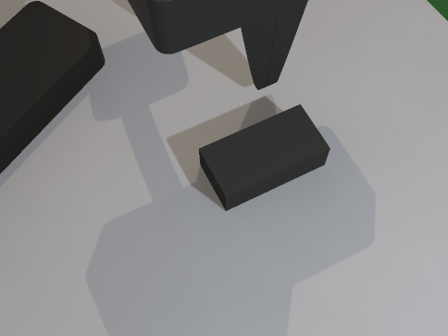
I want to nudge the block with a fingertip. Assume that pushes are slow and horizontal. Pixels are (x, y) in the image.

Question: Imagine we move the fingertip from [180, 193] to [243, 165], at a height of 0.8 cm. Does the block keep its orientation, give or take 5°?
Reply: Yes
